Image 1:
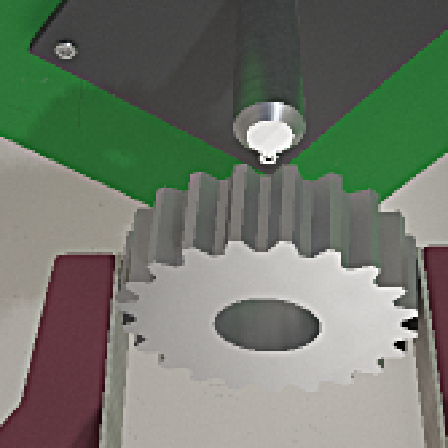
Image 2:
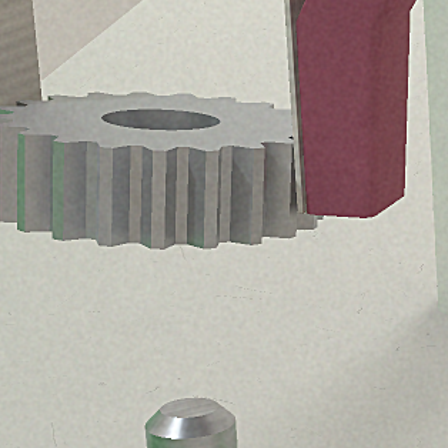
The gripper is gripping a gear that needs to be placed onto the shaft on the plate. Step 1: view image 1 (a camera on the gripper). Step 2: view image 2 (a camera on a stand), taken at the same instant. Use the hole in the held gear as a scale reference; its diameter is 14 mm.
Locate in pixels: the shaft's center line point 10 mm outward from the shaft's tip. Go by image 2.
(183, 332)

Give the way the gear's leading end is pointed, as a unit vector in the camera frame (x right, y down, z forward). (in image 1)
[0.05, -0.86, 0.51]

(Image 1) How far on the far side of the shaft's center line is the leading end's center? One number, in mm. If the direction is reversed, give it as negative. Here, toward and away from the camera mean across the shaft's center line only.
-4.2

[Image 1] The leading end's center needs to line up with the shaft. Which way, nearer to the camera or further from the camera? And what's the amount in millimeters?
4.2 mm further

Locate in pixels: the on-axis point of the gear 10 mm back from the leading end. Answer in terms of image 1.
(267, 318)

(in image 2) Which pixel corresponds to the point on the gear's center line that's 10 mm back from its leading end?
(160, 130)

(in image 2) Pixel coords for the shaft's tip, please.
(189, 407)

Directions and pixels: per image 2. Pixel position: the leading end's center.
(159, 211)

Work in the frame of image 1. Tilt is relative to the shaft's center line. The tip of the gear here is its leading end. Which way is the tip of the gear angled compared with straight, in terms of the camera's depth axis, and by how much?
Toward the camera, 5°

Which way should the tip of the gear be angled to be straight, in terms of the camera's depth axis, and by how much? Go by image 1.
Away from the camera, 5°

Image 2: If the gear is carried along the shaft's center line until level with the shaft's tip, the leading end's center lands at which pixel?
(175, 419)

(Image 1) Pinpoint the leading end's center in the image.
(271, 254)

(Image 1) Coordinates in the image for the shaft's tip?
(269, 136)

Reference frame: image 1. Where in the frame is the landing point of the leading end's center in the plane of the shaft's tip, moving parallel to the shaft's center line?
(267, 117)

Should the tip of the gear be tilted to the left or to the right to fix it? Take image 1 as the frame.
The tip should be tilted to the left.

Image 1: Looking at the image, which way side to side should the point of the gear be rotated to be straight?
Left

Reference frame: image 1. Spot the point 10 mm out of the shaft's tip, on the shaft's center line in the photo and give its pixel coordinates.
(271, 183)
